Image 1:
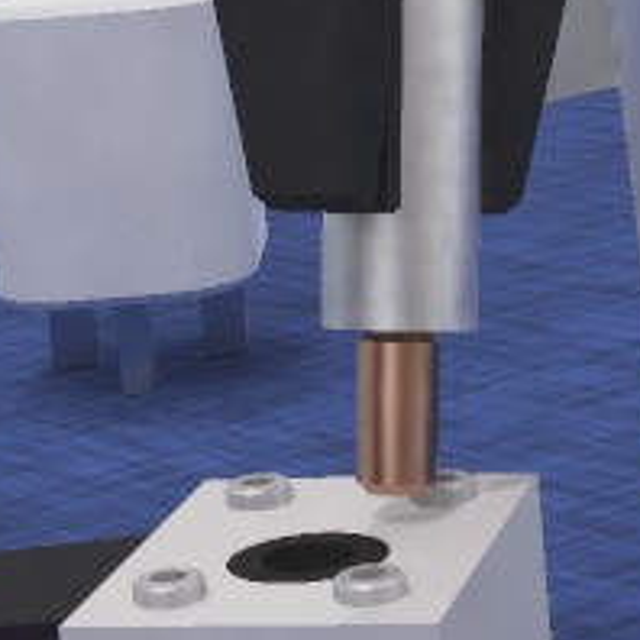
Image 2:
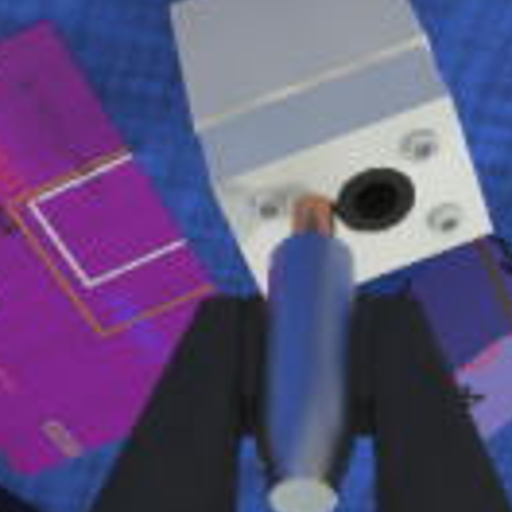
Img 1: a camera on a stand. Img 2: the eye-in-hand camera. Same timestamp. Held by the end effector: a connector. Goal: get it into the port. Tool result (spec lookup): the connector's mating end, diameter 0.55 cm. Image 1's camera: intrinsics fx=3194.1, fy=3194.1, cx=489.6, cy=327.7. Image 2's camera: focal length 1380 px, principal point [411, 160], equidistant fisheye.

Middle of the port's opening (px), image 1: [308, 557]
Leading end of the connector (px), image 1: [397, 493]
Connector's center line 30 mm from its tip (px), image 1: [403, 41]
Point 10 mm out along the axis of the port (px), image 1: [293, 408]
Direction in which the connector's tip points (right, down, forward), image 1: [-0.02, 1.00, 0.03]
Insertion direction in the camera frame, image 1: [0.08, 0.97, 0.23]
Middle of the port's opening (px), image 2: [375, 200]
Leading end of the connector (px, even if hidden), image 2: [314, 206]
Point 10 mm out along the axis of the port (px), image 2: [394, 250]
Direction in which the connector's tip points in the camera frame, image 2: [-0.03, -0.61, 0.80]
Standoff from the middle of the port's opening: 2 mm
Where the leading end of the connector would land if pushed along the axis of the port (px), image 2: [311, 197]
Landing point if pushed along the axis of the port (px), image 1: [399, 522]

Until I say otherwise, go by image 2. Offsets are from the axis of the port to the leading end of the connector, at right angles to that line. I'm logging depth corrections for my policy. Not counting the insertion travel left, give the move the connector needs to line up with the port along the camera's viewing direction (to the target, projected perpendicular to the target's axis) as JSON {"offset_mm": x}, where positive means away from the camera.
{"offset_mm": 4}

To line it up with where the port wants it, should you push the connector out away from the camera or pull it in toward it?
Push out

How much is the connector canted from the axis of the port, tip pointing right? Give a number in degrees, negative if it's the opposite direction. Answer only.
12

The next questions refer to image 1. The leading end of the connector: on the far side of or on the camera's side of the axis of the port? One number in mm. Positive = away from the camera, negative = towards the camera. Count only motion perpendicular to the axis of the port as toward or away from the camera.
6

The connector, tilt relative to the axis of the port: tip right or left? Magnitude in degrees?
Left, 6°

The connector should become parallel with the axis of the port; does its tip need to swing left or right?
Right

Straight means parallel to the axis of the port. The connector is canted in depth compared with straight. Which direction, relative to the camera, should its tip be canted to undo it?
Away from the camera
